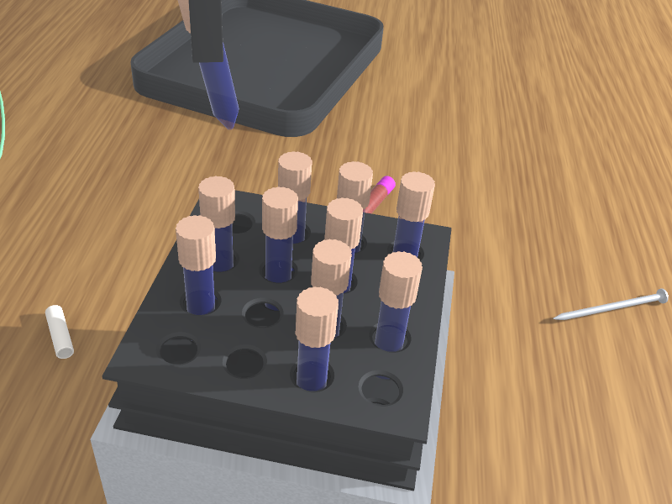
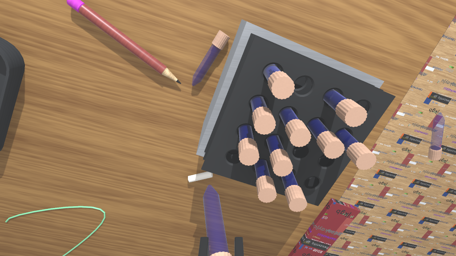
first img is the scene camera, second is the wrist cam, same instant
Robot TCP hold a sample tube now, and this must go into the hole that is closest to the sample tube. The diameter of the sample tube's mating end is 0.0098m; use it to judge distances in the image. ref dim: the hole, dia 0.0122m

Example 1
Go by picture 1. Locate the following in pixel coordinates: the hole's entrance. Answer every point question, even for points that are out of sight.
(237, 222)
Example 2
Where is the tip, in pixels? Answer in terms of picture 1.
(230, 127)
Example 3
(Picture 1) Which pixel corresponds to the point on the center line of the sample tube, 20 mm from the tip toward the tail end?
(219, 86)
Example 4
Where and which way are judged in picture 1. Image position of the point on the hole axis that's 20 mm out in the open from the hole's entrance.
(236, 181)
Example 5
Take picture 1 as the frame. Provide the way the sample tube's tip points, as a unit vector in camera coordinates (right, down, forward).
[0.08, 0.60, 0.80]
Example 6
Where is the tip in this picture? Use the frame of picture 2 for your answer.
(209, 186)
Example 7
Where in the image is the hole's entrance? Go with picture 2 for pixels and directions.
(234, 157)
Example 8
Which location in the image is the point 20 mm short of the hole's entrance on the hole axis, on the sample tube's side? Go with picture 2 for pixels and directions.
(234, 173)
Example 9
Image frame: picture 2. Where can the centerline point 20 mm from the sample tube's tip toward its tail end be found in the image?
(213, 212)
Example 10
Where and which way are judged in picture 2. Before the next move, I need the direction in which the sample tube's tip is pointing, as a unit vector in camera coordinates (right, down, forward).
[-0.17, -0.59, 0.79]
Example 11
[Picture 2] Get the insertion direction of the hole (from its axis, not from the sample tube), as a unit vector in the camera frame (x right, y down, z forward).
[-0.01, -0.44, 0.90]
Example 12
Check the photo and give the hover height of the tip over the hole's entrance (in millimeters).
33.3
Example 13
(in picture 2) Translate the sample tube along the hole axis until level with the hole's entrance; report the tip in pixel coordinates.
(212, 158)
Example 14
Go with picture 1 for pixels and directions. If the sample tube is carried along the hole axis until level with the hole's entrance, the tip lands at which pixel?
(232, 197)
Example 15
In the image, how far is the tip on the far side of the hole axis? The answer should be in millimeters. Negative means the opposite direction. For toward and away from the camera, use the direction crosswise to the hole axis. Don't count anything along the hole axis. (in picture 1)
16.1
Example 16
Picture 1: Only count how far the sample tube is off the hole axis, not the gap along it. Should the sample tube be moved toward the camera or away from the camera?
toward the camera
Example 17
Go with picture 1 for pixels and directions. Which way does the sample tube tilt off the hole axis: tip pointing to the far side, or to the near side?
far side
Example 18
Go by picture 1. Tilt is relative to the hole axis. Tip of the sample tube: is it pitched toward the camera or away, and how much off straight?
Away, 10.2°
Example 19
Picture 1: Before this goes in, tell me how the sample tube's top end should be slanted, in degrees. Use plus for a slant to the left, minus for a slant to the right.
-9.5°
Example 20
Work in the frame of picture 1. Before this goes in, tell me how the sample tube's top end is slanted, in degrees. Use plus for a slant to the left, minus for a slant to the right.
+9.5°
